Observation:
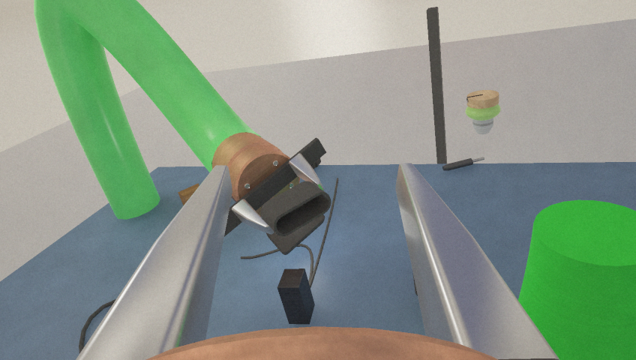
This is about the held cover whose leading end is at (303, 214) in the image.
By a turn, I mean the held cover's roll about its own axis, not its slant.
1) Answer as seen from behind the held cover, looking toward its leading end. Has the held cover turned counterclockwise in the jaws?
yes

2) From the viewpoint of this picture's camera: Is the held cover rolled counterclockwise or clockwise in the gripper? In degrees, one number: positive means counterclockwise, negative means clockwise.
-12.1

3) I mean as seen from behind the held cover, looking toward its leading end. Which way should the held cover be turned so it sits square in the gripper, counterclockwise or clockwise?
clockwise

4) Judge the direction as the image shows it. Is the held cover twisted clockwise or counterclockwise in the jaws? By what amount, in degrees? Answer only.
clockwise, 12.1°
